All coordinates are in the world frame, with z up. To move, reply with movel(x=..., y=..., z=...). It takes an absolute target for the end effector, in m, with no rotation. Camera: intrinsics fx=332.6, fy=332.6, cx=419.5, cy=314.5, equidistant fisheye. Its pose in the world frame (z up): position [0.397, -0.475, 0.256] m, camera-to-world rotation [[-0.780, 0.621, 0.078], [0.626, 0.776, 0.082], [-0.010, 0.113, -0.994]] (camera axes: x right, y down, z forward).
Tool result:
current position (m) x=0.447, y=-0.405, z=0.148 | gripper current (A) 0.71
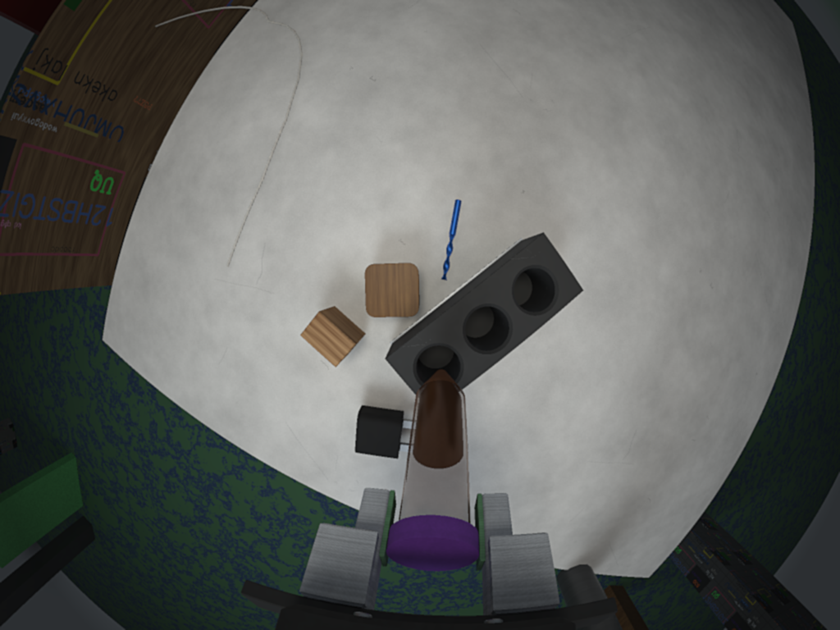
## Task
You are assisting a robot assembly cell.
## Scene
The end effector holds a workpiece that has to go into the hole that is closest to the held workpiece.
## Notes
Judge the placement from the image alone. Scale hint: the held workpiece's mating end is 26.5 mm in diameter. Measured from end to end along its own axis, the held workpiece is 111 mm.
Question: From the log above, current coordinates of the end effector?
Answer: x=0.447, y=-0.405, z=0.148

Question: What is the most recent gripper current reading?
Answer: 0.71 A

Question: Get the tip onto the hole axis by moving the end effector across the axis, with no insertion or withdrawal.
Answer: movel(x=0.448, y=-0.406, z=0.148)
